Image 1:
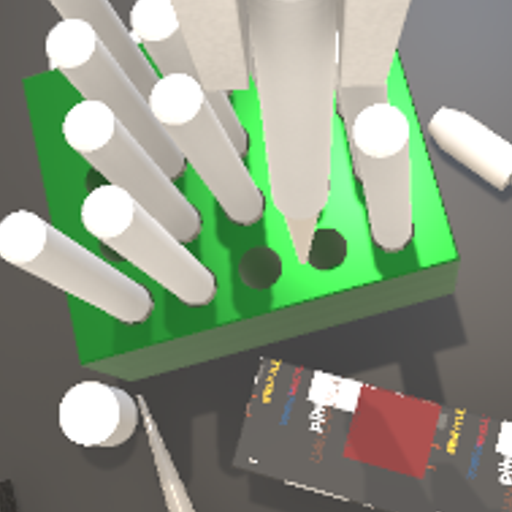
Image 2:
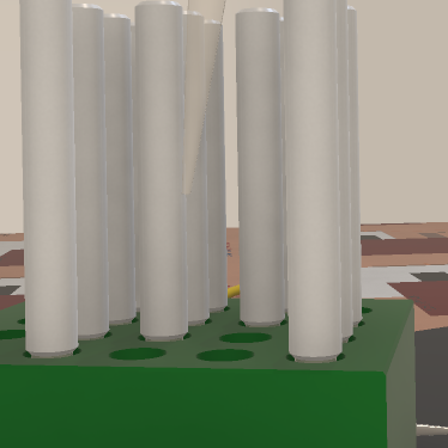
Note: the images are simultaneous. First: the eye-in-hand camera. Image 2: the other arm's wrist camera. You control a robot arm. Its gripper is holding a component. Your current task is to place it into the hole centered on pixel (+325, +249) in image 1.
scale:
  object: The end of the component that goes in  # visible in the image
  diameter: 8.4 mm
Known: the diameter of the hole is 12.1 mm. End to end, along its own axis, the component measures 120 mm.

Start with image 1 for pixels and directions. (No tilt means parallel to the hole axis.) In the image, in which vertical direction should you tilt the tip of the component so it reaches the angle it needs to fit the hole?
Up
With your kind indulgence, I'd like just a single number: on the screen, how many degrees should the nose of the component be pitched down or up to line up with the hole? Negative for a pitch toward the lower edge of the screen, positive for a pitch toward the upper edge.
+2.8°
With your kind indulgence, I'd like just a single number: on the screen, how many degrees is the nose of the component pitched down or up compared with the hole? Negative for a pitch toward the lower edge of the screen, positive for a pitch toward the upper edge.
-2.8°
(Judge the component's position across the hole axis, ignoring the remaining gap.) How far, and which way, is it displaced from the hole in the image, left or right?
2 mm left
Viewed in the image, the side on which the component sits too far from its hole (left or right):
Left
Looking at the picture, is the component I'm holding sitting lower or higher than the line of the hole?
lower
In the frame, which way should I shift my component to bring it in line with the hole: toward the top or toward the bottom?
top
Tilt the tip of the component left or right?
Right
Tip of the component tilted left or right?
Left
